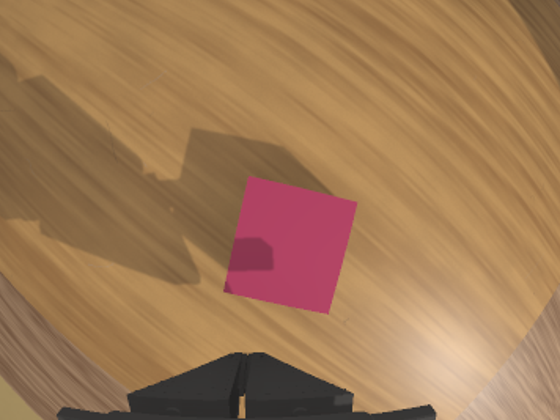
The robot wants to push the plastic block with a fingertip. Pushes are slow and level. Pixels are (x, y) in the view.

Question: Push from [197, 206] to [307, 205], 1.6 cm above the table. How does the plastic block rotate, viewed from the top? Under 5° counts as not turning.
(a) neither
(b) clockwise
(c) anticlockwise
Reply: b
